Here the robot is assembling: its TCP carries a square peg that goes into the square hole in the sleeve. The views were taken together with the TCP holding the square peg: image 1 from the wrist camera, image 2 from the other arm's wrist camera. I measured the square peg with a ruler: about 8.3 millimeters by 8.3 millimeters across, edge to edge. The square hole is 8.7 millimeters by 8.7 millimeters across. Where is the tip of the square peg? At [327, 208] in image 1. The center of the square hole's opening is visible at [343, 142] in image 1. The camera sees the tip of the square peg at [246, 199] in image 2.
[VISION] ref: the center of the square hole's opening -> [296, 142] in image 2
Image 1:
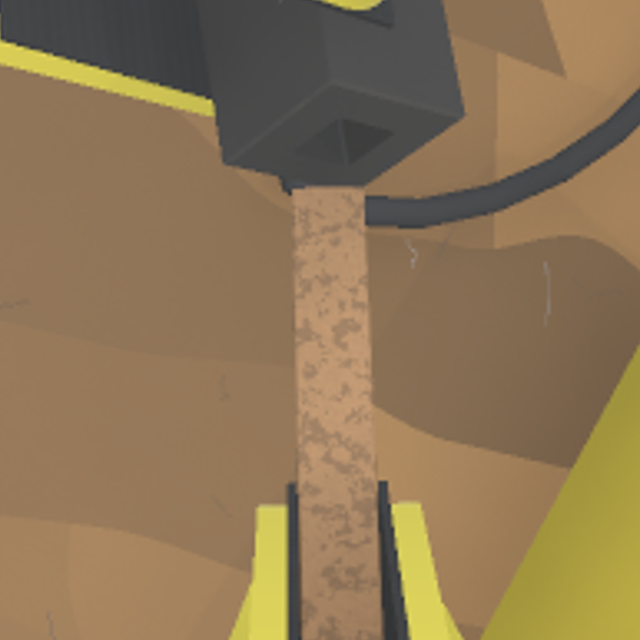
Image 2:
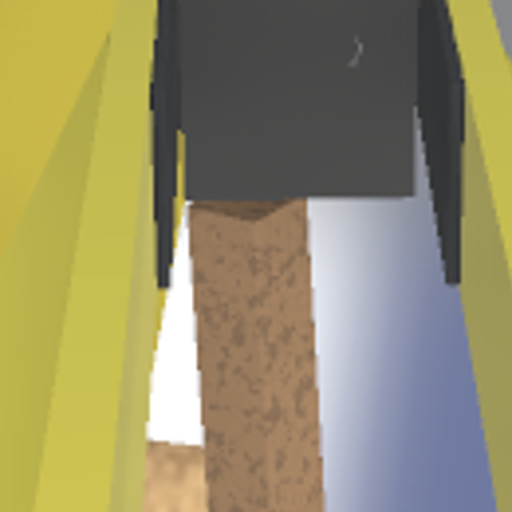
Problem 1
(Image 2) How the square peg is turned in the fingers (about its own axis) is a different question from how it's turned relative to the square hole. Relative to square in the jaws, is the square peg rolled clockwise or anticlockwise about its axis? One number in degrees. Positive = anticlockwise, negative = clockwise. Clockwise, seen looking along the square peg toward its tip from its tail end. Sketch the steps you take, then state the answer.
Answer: Across its tip, its midline runs from [212, 192] to [282, 207]
Square in the fingers, that would run from [212, 192] to [282, 207]
So it's rolled about 0°
=> 0

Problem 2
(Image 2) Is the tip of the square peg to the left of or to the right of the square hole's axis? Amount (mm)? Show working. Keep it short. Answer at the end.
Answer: Tip at [246, 199], square hole at [296, 142]
Gap along the axis ≈ 6.2 mm
Pushed straight in, it lands at [245, 142]
Its miss has a component of 50.8 px to the left
Scale that way ≈ 10.89 px/mm
Offset = 50.8 / 10.89 = 4.7 mm
=> 4.7 mm left

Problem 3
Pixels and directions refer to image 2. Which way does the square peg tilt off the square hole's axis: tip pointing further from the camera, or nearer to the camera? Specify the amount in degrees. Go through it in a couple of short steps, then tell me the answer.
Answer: Tip at [246, 199]
20 mm back along its center line: [259, 399]
If it were straight, that would be at [249, 376]
The difference has a component of 26.6 px nearer to the camera
At about 6.59 px/mm, that's 26.6 / 6.59 = 4.0 mm
Its tail end leans asin(4.0 / 20) = 12° that way, so its tip points further from the camera
=> 12 degrees further

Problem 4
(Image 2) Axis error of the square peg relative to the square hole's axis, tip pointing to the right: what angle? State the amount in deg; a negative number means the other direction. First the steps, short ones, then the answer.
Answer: Tip at [246, 199]
20 mm back along its center line: [259, 399]
If it were straight, that would be at [249, 376]
The difference has a component of 10.0 px to the right
At about 10.44 px/mm, that's 10.0 / 10.44 = 1.0 mm
Its tail end leans asin(1.0 / 20) = 3° that way, so its tip points to the left
=> -3

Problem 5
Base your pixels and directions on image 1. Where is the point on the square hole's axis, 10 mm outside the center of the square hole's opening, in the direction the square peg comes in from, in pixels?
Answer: [357, 221]

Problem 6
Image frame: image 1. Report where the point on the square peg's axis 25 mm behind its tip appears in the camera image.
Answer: [333, 398]

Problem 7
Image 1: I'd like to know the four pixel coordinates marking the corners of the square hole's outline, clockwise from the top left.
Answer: [291, 153], [338, 117], [396, 132], [348, 166]

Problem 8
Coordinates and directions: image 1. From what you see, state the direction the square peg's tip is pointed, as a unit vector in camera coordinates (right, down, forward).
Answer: [-0.02, -0.91, 0.42]

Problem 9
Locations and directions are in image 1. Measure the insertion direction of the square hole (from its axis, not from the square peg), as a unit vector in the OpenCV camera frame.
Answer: [-0.15, -0.95, 0.27]

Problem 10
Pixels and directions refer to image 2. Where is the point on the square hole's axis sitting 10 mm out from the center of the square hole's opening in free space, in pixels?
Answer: [297, 234]

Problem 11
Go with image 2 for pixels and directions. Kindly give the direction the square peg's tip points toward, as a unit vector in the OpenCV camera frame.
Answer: [-0.06, -0.98, -0.19]

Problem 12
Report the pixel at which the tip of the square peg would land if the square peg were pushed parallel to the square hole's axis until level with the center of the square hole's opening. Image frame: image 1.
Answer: [319, 161]

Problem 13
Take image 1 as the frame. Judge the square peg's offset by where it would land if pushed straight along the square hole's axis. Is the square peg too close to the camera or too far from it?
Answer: Too far

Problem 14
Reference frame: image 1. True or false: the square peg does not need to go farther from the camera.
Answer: True

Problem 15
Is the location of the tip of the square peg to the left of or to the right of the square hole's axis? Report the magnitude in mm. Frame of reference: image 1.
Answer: 3.2 mm left

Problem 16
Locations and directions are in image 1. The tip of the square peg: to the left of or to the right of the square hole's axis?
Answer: left
